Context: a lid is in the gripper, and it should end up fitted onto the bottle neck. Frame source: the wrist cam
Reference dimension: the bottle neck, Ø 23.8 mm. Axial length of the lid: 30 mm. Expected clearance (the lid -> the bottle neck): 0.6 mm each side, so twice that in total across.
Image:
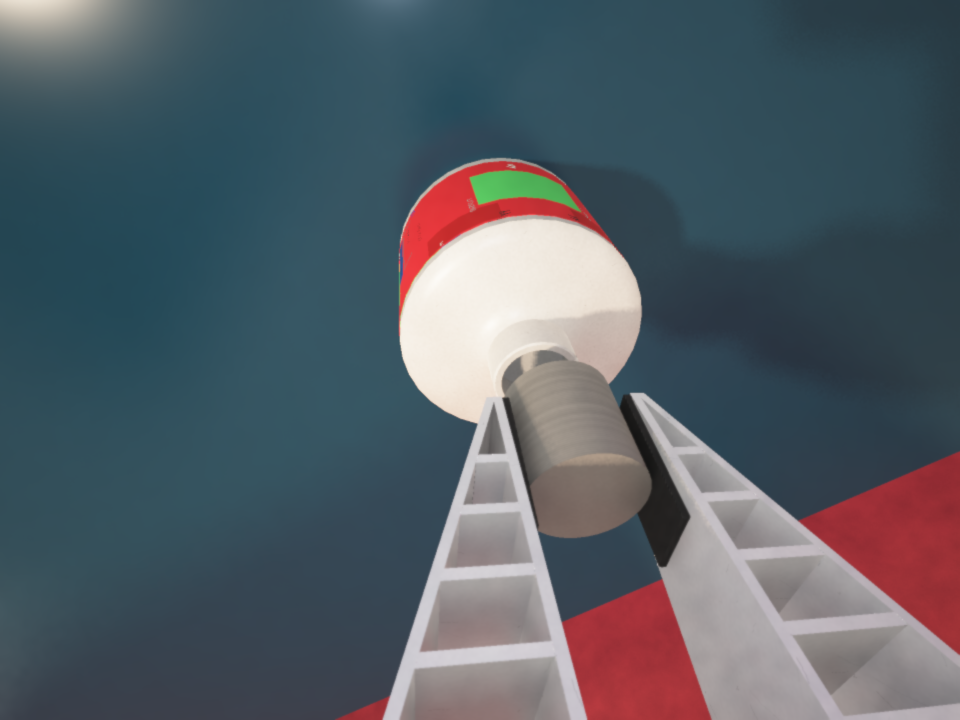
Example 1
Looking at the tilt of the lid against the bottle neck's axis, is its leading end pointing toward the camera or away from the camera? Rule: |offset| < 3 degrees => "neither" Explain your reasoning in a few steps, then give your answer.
Leading end at [555, 402]
30 mm back along its center line: [586, 498]
If it were straight, that would be at [588, 494]
The difference has a component of 2.7 px away from the camera
At about 3.0 px/mm, that's 2.7 / 3.0 = 0.9 mm
Its rear end leans asin(0.9 / 30) = 2° that way, so its leading end points toward the camera
Answer: neither
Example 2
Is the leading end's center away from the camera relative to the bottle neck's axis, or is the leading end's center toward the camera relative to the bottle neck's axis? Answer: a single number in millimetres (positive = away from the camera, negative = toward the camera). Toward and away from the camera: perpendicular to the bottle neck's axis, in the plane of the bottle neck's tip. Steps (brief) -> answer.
Leading end at [555, 402], bottle neck at [537, 380]
Gap along the axis ≈ 8.7 mm
Pushed straight on, it lands at [548, 381]
Its miss has a component of 4.9 px away from the camera
Scale that way ≈ 2.87 px/mm
Offset = 4.9 / 2.87 = 1.7 mm
Answer: 1.7
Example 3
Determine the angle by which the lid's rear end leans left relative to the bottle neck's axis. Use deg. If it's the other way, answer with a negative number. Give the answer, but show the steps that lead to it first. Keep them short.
Leading end at [555, 402]
30 mm back along its center line: [586, 498]
If it were straight, that would be at [588, 494]
The difference has a component of 2.9 px left
At about 4.78 px/mm, that's 2.9 / 4.78 = 0.6 mm
Its rear end leans asin(0.6 / 30) = 1° that way, so its leading end points right
Answer: 1
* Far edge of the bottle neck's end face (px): [548, 409]
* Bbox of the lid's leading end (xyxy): [501, 359, 608, 440]
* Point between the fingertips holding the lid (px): [561, 420]
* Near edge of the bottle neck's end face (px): [526, 347]
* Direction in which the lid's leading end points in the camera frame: [-0.11, -0.61, 0.78]
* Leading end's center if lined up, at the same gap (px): [544, 401]
